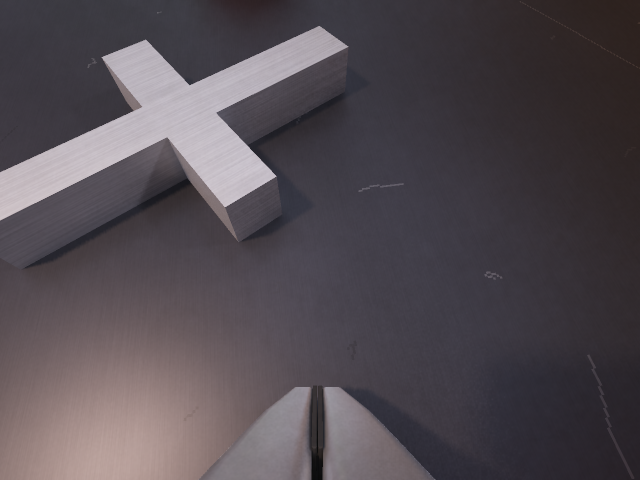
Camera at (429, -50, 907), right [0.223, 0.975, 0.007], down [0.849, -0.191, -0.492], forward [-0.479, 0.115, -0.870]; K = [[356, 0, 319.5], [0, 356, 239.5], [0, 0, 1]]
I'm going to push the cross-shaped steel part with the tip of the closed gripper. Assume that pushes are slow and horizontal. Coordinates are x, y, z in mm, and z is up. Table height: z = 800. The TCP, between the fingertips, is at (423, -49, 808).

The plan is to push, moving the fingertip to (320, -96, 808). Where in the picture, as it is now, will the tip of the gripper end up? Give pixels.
(135, 144)

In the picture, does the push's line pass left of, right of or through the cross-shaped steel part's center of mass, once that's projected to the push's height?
Left of it

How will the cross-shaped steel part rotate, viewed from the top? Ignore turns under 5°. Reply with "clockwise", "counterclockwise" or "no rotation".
clockwise
